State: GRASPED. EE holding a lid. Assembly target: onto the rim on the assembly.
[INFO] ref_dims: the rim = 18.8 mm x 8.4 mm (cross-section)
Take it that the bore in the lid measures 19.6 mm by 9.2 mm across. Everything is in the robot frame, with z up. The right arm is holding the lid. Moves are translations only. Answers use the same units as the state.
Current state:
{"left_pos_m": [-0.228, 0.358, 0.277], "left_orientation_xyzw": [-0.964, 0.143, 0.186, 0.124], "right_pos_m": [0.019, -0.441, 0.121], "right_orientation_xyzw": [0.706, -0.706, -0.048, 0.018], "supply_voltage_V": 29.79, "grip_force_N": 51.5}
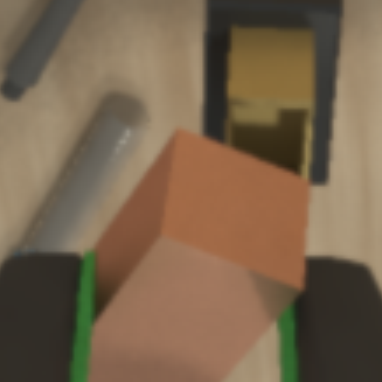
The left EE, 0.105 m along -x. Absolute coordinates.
[-0.333, 0.358, 0.277]
